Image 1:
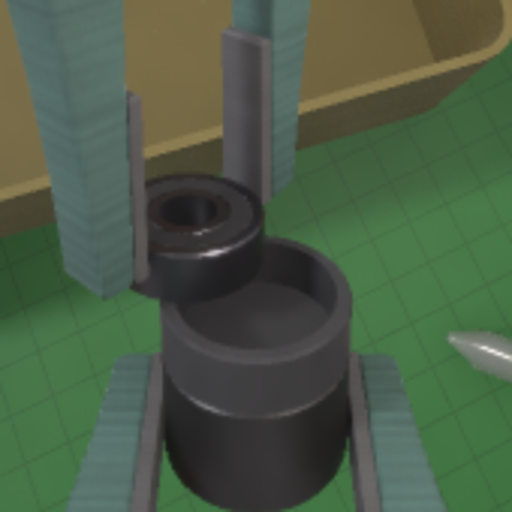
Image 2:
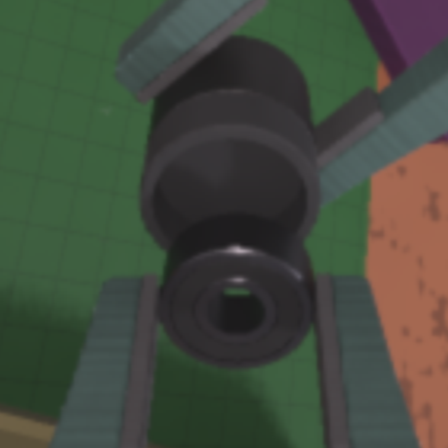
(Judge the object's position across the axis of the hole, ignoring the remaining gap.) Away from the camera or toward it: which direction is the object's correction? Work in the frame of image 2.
Toward the camera.
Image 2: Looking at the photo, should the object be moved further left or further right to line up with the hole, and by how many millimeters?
Further left, 1.3 mm
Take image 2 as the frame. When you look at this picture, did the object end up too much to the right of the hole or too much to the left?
right
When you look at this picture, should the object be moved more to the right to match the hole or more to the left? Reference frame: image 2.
left
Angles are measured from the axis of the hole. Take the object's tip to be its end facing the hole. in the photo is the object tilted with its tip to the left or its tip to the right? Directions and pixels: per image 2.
right
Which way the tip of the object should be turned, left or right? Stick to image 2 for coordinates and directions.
It should be turned to the left.
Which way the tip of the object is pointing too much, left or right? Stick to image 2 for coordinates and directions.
It points too much to the right.
